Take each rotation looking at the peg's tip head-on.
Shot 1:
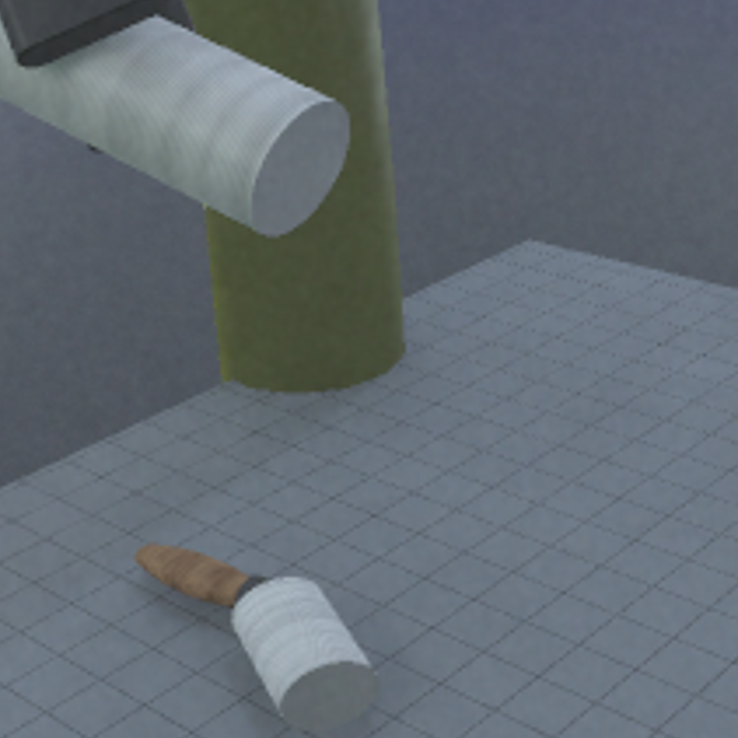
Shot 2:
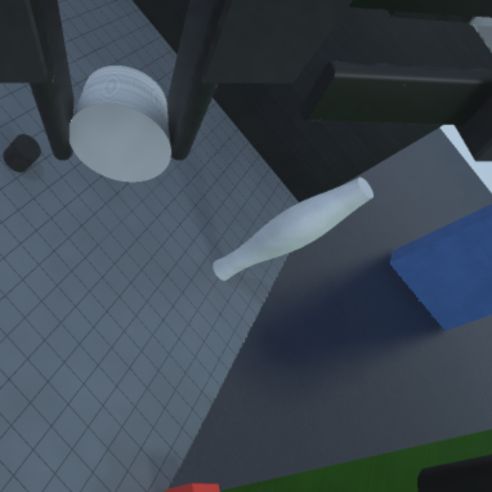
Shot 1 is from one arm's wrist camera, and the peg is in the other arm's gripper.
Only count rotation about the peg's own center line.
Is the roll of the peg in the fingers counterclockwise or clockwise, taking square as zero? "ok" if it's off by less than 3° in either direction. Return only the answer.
counterclockwise
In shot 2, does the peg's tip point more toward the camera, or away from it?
away
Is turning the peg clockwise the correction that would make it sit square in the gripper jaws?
yes
